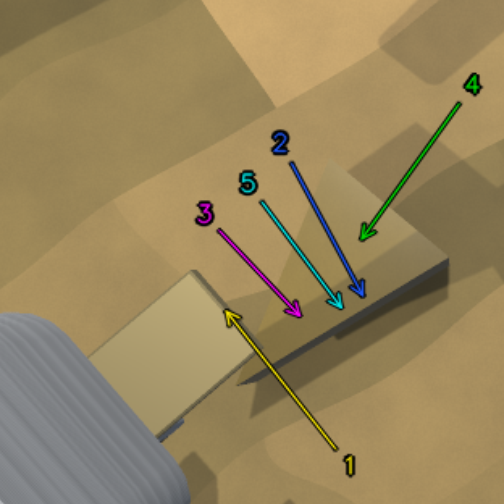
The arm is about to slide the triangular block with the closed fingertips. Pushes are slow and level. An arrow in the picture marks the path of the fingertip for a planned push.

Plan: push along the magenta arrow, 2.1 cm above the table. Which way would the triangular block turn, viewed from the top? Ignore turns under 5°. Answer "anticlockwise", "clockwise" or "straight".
anticlockwise
